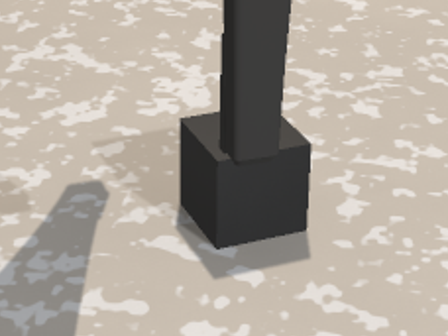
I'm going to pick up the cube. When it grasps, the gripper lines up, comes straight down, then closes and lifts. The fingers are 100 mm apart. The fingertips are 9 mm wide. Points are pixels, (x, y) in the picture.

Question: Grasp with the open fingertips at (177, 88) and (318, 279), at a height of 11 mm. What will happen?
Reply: It's held firmly, and lifts cleanly.
